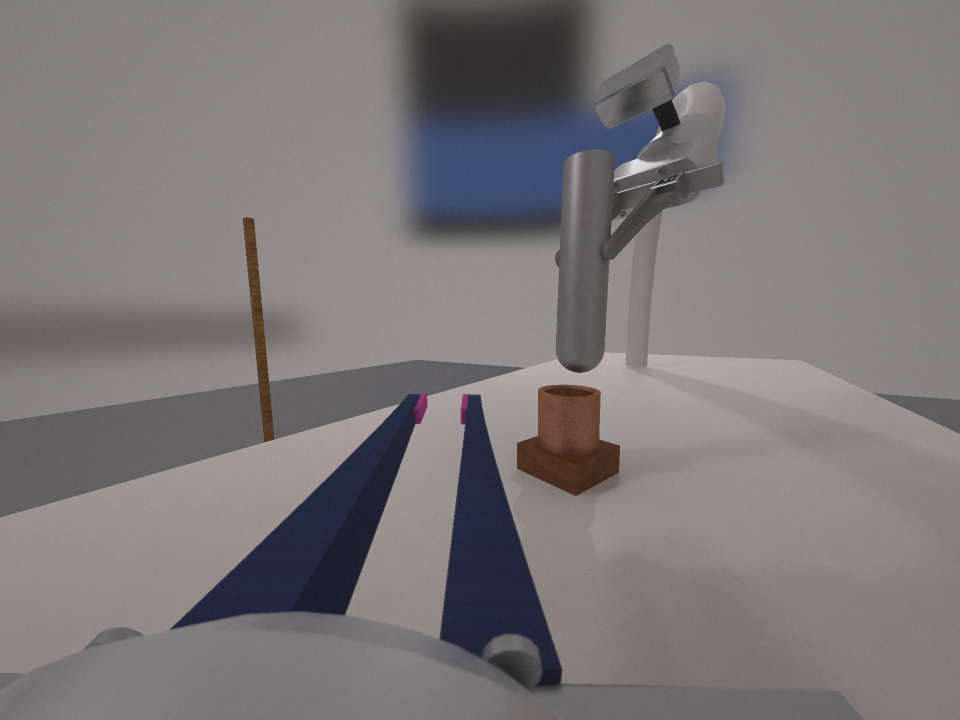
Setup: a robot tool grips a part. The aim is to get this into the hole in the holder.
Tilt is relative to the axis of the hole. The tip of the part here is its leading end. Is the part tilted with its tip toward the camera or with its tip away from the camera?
It's tilted 3° with its tip toward the camera.
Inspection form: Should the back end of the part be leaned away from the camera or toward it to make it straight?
The back end should be leaned 3° toward the camera.
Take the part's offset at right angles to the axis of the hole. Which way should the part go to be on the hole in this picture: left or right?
left
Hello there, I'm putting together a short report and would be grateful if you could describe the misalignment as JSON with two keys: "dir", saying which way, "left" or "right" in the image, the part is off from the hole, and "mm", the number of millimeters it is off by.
{"dir": "right", "mm": 6}
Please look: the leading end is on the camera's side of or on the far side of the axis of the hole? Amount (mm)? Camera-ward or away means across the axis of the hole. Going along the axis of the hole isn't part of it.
Can't tell exactly from this view: somewhere between 5 mm to the camera's side and 9 mm to the far side. A closer look or another angle would help.
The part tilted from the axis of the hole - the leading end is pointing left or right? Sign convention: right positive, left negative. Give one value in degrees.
-1
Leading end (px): (578, 372)
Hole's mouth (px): (568, 390)
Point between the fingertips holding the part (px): (580, 258)
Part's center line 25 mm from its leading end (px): (580, 334)
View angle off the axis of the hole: 78°
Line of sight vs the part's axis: 84°
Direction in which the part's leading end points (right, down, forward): [-0.02, 1.00, 0.09]
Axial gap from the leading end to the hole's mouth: 13 mm
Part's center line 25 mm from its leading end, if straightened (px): (579, 334)
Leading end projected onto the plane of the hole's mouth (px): (578, 390)
